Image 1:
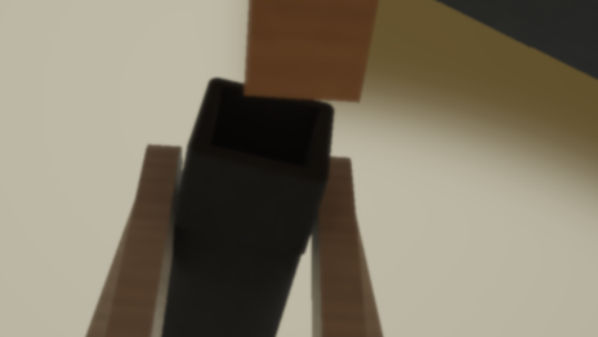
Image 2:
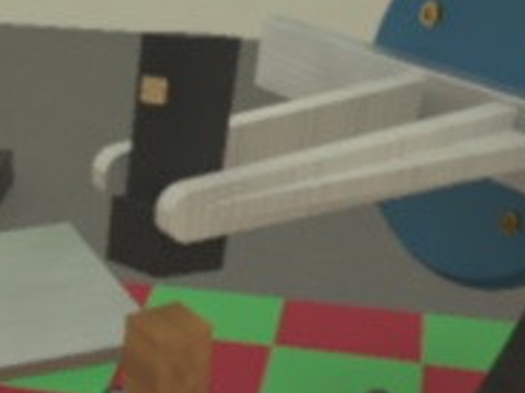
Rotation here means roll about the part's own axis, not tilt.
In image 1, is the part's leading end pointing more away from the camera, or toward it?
Toward
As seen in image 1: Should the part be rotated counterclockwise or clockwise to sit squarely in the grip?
Counterclockwise
